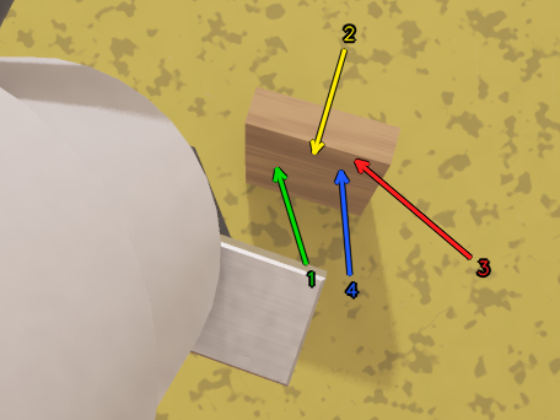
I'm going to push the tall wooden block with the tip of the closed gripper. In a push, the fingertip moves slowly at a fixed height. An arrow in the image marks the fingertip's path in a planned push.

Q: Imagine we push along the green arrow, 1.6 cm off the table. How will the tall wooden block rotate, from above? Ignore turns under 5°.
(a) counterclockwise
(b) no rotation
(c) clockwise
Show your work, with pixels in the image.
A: The push goes from (305, 263) to (277, 169).
In the image, it goes mostly up.
The center of mass is at (313, 158). Projected to the push's height, it's at (309, 175).
The push's line passes left of the center of mass.
Pushing up, left of the center of mass, turns it clockwise.
Answer: c
